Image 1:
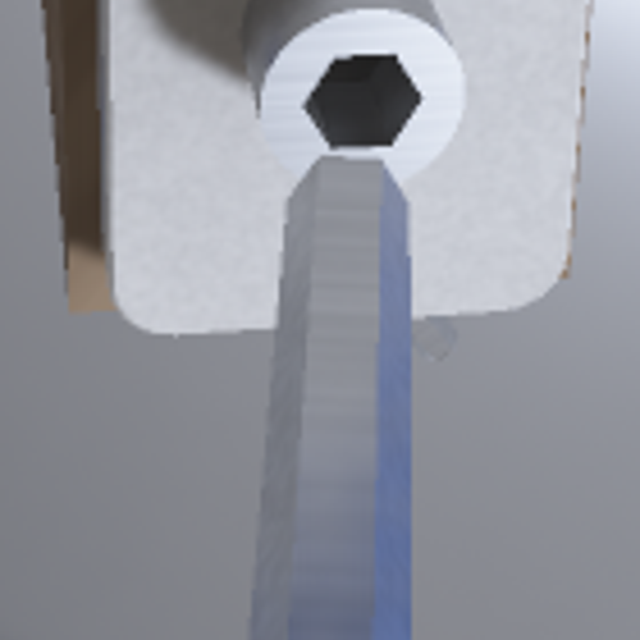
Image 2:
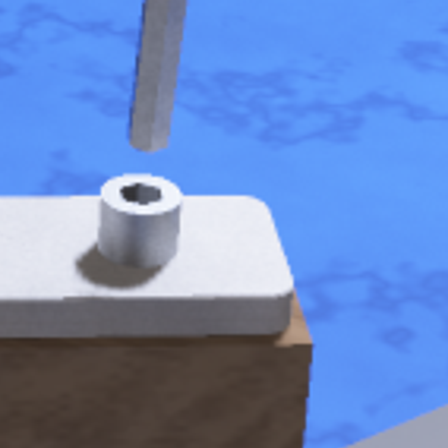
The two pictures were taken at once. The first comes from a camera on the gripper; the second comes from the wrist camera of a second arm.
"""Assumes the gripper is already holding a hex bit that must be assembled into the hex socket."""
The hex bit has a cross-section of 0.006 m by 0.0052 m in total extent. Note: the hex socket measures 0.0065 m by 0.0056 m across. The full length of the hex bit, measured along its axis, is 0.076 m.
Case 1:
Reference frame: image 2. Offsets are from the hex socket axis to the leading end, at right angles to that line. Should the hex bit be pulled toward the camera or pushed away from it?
pushed

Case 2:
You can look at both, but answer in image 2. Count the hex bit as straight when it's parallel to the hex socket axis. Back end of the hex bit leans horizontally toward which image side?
Right

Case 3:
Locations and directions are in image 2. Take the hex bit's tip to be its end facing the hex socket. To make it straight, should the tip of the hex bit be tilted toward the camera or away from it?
The tip should be tilted 11° toward the camera.

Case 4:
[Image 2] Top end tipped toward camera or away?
toward

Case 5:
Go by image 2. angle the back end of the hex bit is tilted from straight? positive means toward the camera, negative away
+11°
